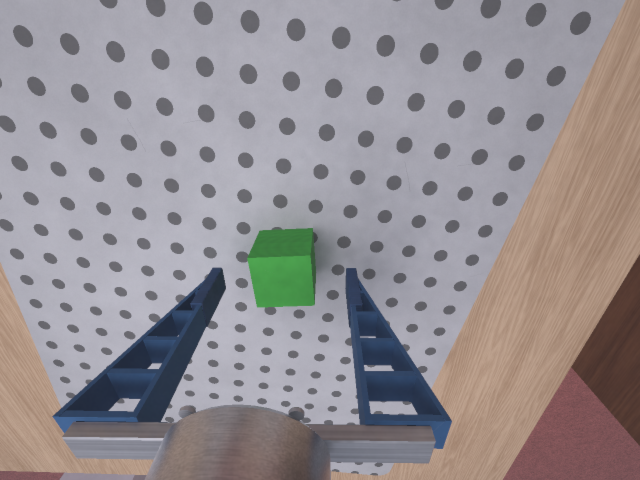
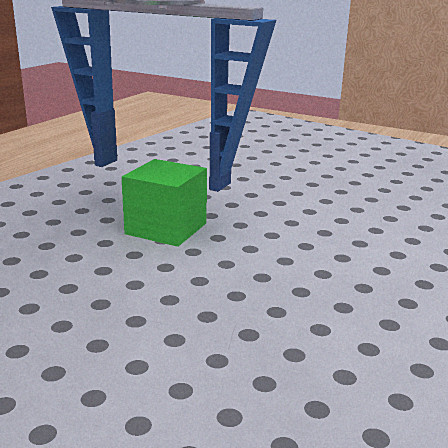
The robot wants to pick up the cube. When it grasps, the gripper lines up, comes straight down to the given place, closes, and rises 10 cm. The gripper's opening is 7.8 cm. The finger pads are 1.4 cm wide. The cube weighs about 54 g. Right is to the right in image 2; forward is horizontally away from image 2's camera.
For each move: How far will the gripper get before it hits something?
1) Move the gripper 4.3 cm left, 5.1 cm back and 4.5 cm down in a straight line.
About 7.0 cm
